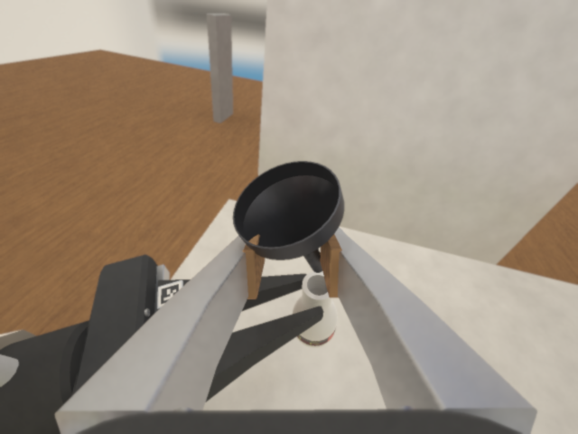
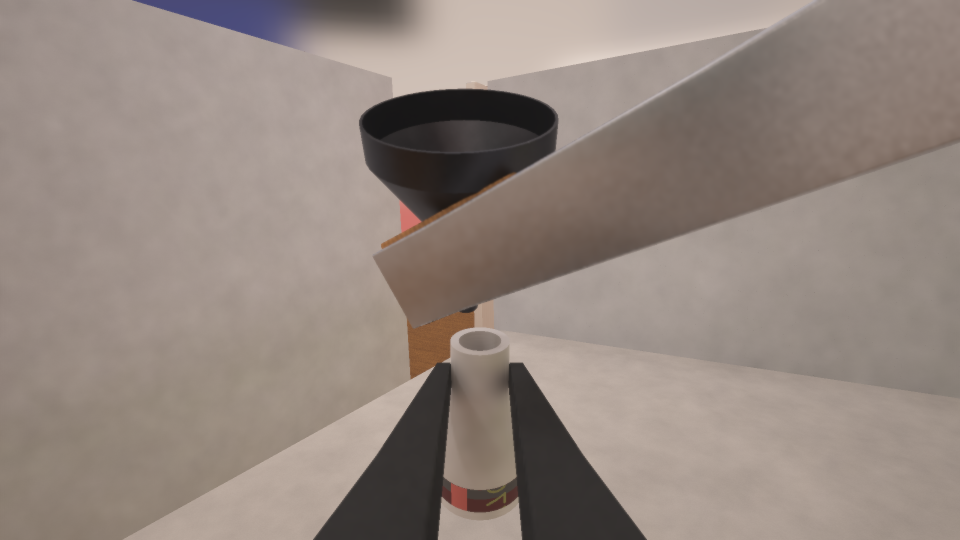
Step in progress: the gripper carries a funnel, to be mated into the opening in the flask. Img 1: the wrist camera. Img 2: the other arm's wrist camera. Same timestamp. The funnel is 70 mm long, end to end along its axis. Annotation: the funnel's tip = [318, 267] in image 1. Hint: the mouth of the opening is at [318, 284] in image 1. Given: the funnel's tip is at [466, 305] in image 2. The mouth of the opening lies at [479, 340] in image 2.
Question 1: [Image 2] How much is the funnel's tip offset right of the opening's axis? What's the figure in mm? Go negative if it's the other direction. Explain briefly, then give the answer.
Tip at [466, 305], opening at [479, 340]
Gap along the axis ≈ 14.0 mm
Pushed straight in, it lands at [466, 339]
Its miss has a component of 13.6 px left
Scale that way ≈ 2.64 px/mm
Offset = 13.6 / 2.64 = 5.2 mm
Answer: -5.2
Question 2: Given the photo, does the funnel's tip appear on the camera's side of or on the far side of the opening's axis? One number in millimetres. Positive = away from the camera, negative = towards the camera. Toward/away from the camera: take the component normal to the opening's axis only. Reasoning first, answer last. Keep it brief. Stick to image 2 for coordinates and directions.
Image 2: tip at [466, 305], opening at [479, 340]
Image 1: tip at [318, 267], opening at [318, 284]
Let g be the gap along the axis, d the offset away from image 2's camera, and s the offset to the right in image 2
s ≈ -5.1 mm
In image 2 it looks 12.9 mm out along the axis: 0.89 g + 0.46 d + 0.01 s = 12.9
In image 1 it looks -1.5 mm across the axis (right is positive): 0.87 d + 0.5 s = -1.5
Solving: g = 13.9 mm, d = 1.2 mm
Answer: 1.2
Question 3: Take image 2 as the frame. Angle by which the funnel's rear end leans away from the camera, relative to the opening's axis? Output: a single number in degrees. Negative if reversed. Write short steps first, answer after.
If it were straight, the funnel would be seen about 67° from end-on
It's seen about 49° from end-on
Its rear end leans 67 - 49 = 18° towards the camera, so its tip points away from the camera
Answer: -18
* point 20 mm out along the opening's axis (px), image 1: [320, 268]
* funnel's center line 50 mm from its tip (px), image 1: [296, 223]
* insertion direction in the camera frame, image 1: [0.01, 0.71, 0.70]
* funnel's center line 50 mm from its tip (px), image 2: [461, 180]
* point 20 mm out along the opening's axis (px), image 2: [479, 291]
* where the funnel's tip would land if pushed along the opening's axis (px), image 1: [317, 278]
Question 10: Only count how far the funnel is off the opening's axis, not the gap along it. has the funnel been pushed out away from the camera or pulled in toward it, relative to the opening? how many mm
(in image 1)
pushed out away from the camera, 5.1 mm
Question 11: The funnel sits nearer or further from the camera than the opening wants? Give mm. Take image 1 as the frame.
Further, 5.1 mm.
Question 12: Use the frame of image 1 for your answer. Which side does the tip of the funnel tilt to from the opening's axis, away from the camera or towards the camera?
away
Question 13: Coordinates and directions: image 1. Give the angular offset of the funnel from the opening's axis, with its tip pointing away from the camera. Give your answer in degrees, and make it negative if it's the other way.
9
